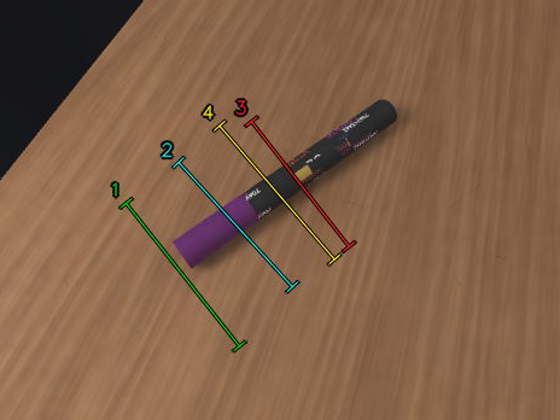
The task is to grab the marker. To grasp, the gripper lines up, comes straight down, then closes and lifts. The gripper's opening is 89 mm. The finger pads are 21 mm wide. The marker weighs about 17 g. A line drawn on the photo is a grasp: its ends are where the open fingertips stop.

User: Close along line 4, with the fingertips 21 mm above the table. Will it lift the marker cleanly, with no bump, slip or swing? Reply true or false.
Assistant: false
